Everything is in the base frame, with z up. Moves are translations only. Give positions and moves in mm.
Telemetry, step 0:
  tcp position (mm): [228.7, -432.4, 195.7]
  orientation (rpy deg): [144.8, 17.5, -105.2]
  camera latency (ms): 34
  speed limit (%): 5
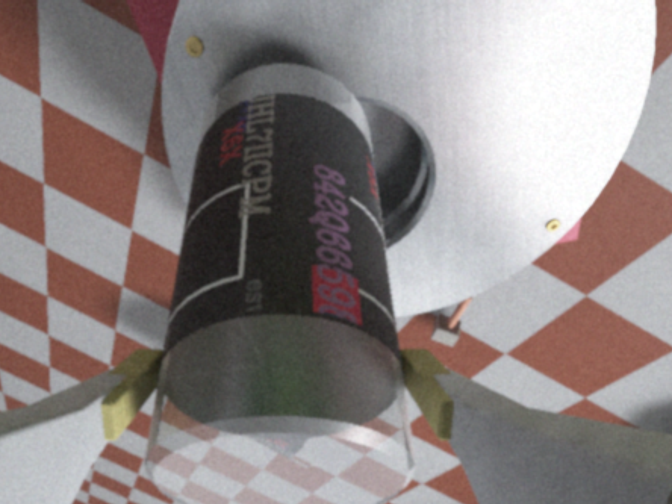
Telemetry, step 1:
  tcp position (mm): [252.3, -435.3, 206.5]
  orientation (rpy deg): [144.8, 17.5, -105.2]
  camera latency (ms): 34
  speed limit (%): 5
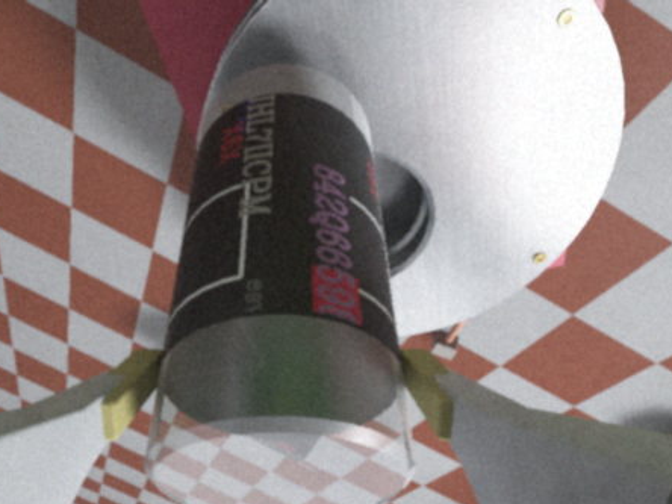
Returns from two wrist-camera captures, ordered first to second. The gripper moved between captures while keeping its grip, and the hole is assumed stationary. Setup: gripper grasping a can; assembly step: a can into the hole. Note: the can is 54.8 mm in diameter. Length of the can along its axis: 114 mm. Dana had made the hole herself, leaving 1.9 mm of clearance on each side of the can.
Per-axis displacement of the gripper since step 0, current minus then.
[23.6, -2.9, 10.8]
